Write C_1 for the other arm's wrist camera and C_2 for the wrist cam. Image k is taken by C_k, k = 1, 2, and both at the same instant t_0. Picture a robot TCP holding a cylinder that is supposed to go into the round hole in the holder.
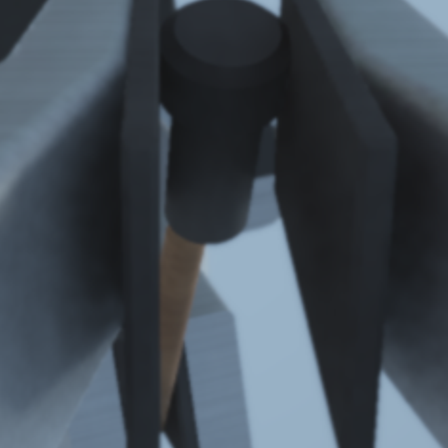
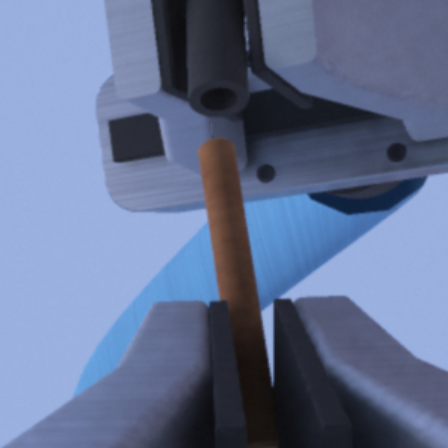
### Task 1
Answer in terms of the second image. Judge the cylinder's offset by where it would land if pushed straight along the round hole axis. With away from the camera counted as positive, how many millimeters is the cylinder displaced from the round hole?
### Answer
-6.2 mm
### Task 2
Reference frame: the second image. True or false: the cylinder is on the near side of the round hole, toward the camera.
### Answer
True
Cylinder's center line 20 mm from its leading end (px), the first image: (164, 340)
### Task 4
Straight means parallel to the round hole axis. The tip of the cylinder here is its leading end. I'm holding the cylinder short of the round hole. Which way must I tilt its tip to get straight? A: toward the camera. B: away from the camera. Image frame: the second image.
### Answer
B
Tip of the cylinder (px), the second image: (215, 145)
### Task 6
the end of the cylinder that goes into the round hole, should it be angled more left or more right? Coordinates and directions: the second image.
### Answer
right
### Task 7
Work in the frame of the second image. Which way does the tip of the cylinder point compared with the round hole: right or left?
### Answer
Left
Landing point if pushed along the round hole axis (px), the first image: (193, 163)
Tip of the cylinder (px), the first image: (187, 230)
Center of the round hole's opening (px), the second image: (218, 99)
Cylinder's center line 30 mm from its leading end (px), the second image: (250, 372)
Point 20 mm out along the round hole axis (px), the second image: (223, 229)
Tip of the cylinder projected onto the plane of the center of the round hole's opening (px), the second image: (212, 70)
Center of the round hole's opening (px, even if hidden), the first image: (206, 211)
